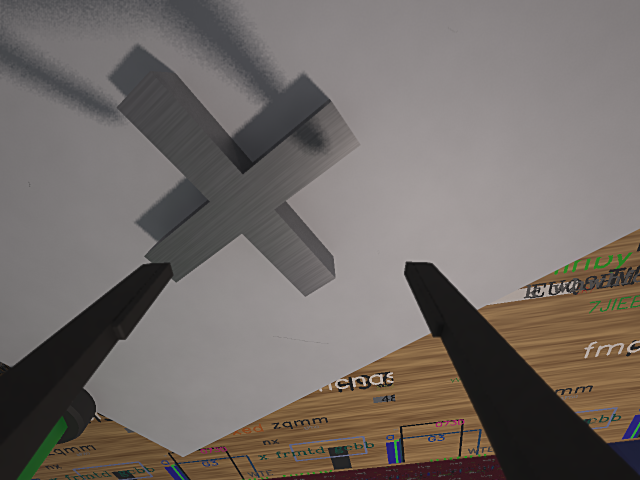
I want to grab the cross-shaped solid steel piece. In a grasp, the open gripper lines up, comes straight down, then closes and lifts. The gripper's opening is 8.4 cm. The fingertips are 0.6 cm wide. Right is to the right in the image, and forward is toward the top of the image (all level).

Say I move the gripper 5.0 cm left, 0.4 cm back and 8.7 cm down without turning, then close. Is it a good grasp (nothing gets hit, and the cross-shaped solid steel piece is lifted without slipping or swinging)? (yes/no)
yes

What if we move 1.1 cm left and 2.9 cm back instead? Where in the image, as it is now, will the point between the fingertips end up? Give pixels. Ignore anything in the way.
(265, 328)

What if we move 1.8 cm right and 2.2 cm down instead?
(334, 239)

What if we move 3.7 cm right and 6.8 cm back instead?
(374, 387)

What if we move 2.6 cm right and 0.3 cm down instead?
(360, 263)

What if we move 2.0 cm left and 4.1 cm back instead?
(248, 347)

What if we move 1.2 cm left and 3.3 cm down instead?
(268, 227)

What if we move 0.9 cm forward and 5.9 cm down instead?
(297, 191)

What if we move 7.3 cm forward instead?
(274, 19)
